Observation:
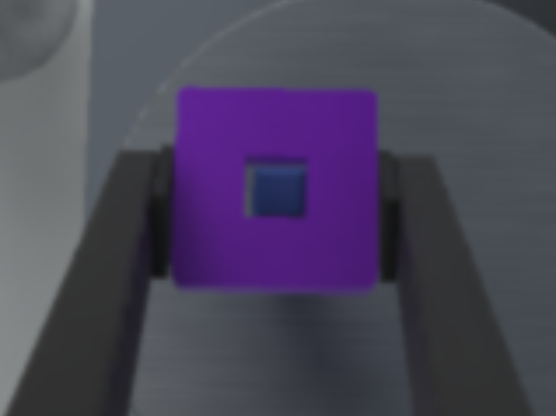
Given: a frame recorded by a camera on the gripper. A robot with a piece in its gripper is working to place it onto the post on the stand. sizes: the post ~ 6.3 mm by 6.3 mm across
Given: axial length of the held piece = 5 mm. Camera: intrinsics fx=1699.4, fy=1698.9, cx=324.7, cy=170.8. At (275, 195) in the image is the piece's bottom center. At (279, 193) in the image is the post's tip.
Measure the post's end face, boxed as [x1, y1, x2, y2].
[259, 174, 299, 213]
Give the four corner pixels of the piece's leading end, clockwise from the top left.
(179, 97), (375, 101), (373, 295), (173, 292)
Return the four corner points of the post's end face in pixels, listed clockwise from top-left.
(260, 174), (299, 174), (299, 213), (259, 212)
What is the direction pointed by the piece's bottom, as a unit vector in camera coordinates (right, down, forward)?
[-0.03, 0.20, 0.98]
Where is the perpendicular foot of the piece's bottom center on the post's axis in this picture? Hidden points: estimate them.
(277, 182)
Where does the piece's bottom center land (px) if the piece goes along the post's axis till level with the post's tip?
(277, 206)
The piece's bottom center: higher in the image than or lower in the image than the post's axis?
lower
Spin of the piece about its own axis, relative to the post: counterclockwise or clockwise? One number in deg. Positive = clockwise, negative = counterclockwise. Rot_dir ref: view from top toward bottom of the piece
0.0
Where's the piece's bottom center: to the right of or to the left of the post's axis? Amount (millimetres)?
left, 0.2 mm
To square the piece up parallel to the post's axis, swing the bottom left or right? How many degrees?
right, 2.0 deg
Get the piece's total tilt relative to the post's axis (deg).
2.0 deg
